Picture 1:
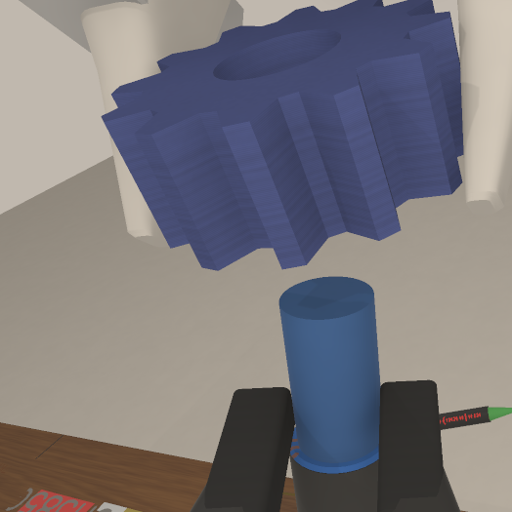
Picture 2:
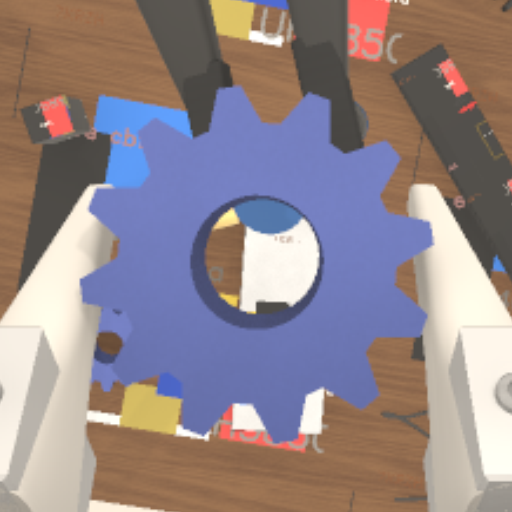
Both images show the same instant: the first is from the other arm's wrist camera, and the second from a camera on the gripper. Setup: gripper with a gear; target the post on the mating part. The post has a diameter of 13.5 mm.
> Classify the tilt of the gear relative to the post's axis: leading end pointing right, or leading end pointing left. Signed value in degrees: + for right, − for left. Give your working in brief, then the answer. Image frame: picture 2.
Leading end at (262, 256)
10 mm back along its center line: (259, 259)
If it were straight, that would be at (248, 274)
The difference has a component of 10.8 px right
At about 7.23 px/mm, that's 10.8 / 7.23 = 1.5 mm
Its rear end leans asin(1.5 / 10) = 9° that way, so its leading end points left
Answer: -9
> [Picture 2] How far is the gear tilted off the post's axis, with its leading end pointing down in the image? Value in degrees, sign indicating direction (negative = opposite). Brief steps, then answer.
Leading end at (262, 256)
10 mm back along its center line: (259, 259)
If it were straight, that would be at (248, 274)
The difference has a component of 15.2 px up in the image
At about 7.2 px/mm, that's 15.2 / 7.2 = 2.1 mm
Its rear end leans asin(2.1 / 10) = 12° that way, so its leading end points down in the image
Answer: 12
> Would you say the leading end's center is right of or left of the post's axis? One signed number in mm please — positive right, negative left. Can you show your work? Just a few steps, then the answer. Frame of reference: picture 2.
Leading end at (262, 256), post at (269, 194)
Gap along the axis ≈ 15.8 mm
Pushed straight on, it lands at (279, 233)
Its miss has a component of 10.4 px right
Scale that way ≈ 5.93 px/mm
Offset = 10.4 / 5.93 = 1.8 mm
Answer: 1.8
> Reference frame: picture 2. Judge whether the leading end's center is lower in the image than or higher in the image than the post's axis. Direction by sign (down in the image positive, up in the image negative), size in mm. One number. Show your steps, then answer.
Leading end at (262, 256), post at (269, 194)
Gap along the axis ≈ 15.8 mm
Pushed straight on, it lands at (279, 233)
Its miss has a component of 38.4 px down in the image
Scale that way ≈ 5.93 px/mm
Offset = 38.4 / 5.93 = 6.5 mm
Answer: 6.5
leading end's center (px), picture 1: (320, 176)
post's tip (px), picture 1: (326, 296)
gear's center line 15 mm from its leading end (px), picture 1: (285, 75)
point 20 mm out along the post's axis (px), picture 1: (312, 160)
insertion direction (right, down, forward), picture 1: [0.03, 0.91, 0.41]
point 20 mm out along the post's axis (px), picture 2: (244, 218)
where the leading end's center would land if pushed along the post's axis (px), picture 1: (330, 276)
